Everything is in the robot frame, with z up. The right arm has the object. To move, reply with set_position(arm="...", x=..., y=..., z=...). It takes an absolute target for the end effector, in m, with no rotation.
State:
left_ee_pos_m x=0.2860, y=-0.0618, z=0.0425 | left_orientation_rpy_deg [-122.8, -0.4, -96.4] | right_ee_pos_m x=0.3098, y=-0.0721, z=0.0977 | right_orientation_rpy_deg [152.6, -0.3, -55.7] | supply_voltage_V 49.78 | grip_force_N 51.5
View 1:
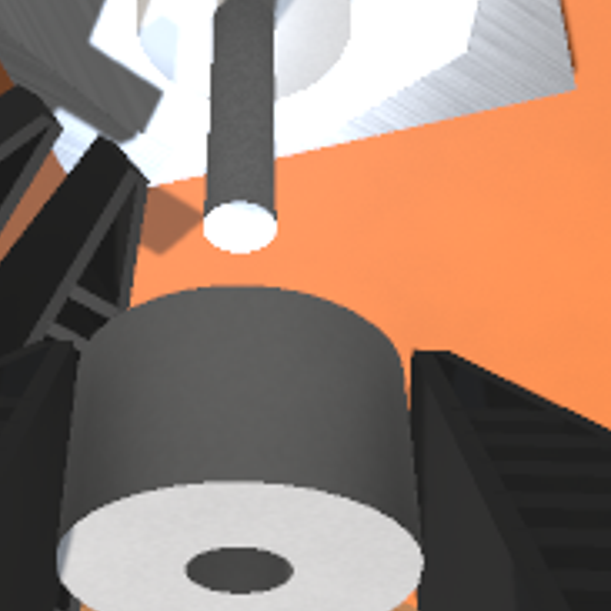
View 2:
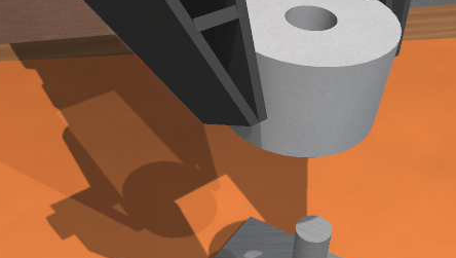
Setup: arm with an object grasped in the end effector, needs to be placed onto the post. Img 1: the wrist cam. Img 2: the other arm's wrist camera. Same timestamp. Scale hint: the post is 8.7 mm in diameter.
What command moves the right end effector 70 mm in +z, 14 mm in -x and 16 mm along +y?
set_position(arm="right", x=0.2958, y=-0.0561, z=0.1677)

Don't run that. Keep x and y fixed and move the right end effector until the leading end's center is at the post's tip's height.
set_position(arm="right", x=0.3098, y=-0.0721, z=0.0691)
